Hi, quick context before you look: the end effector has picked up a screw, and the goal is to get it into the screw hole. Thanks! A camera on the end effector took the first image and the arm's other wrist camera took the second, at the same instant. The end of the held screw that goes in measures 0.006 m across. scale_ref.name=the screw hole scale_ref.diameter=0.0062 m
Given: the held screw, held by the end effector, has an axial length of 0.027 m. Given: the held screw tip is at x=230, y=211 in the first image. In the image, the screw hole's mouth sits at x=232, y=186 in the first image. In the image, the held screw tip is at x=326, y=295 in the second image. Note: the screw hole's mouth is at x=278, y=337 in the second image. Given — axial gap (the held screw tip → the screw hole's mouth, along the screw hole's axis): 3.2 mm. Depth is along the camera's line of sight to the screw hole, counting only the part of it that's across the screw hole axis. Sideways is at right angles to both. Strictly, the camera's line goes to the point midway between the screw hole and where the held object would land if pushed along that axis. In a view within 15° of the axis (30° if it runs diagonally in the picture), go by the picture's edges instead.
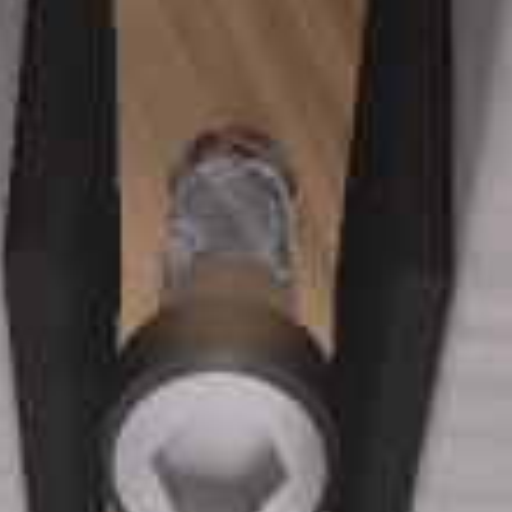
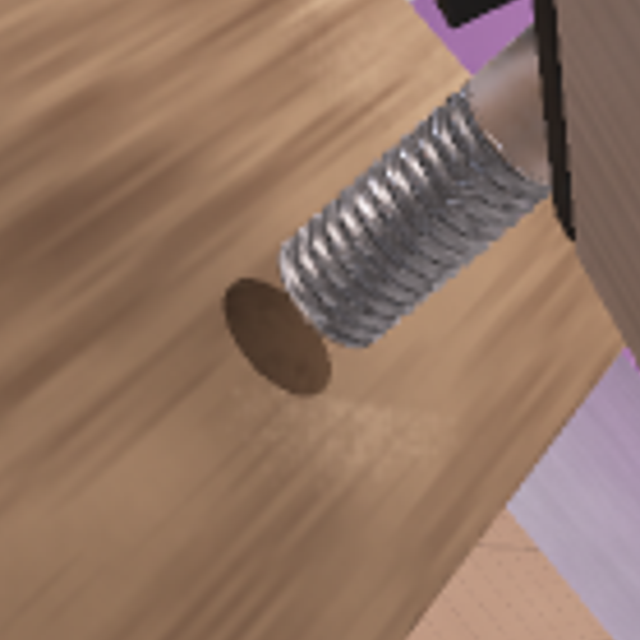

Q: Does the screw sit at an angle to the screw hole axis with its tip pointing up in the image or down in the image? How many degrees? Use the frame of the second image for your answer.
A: 0 degrees
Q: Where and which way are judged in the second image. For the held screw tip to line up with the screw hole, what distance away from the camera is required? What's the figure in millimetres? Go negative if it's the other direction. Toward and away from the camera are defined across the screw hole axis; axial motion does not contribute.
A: 0
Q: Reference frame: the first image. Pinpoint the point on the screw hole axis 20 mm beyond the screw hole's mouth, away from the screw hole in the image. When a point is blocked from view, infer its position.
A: x=222, y=361
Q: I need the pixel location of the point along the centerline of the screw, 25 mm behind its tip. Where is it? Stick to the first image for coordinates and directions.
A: x=220, y=449
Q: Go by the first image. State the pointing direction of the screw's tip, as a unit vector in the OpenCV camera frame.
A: [0.08, -0.58, 0.81]
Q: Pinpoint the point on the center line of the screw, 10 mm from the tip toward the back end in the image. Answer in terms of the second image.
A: x=483, y=160
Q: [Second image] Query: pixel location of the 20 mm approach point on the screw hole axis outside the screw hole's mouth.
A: x=599, y=62
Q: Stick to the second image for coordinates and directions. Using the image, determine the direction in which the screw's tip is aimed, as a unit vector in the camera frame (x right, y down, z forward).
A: [-0.69, 0.55, 0.46]
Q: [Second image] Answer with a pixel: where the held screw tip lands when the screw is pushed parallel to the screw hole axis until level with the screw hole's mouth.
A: x=278, y=337
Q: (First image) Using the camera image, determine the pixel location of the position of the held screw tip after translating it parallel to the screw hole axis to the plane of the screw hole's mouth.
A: x=232, y=187
